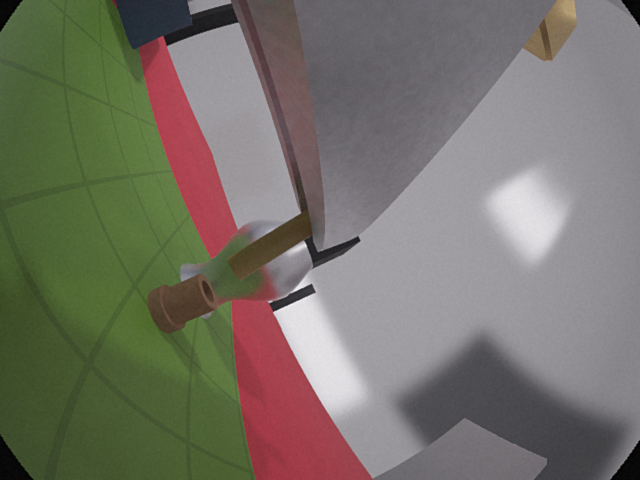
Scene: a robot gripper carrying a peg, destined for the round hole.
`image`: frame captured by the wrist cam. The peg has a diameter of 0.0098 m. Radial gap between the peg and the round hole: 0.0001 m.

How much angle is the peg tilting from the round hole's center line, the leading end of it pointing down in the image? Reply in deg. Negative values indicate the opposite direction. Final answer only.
8.6

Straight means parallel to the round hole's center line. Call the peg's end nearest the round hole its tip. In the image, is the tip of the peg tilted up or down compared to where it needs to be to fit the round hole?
down

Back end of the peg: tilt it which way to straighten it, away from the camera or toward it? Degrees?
Toward the camera, 4.6°

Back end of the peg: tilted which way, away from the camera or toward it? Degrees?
Away from the camera, 4.6°

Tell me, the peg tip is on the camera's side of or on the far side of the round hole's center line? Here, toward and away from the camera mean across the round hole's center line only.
Camera's side

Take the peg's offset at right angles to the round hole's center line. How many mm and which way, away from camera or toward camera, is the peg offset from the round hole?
7.9 mm toward the camera.

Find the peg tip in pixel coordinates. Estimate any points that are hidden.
x=233, y=269

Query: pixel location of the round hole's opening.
x=208, y=291

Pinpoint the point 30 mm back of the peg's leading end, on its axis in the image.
x=299, y=228

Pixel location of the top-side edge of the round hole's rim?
x=203, y=280

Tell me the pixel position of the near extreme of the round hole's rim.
x=204, y=293

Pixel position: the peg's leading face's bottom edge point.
x=240, y=280

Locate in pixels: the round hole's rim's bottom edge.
x=213, y=302

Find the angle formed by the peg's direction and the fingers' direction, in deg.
90.4 degrees

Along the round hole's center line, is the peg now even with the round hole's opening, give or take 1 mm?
No

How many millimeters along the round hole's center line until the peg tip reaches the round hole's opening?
15.5 mm

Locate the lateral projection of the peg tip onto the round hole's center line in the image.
x=240, y=277

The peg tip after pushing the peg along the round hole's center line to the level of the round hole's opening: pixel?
x=198, y=285

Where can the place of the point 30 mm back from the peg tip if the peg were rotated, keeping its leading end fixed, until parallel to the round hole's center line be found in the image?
x=305, y=238
